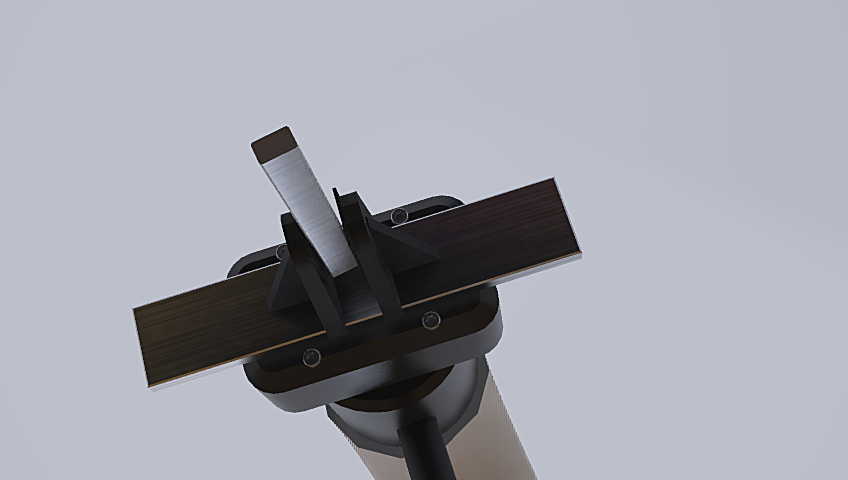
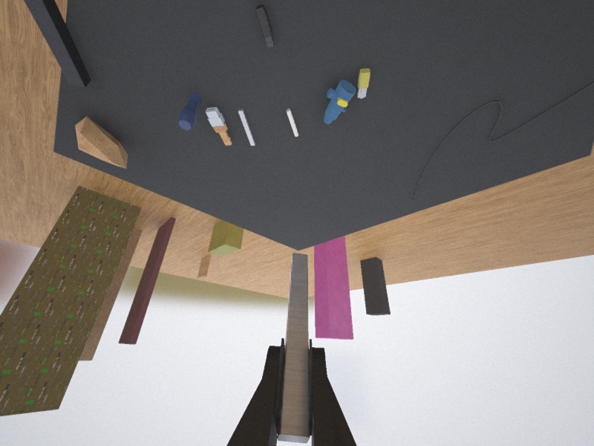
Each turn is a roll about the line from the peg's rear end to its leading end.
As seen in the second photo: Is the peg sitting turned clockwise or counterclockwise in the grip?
clockwise
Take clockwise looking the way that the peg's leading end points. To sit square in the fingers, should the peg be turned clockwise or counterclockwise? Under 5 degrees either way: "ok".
counterclockwise
